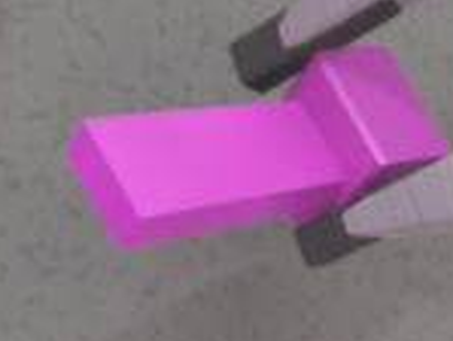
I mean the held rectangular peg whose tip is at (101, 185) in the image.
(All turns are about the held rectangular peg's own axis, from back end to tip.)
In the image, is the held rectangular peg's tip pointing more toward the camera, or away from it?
Toward

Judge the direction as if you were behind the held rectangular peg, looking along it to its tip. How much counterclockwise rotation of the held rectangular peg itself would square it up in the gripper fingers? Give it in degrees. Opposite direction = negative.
15
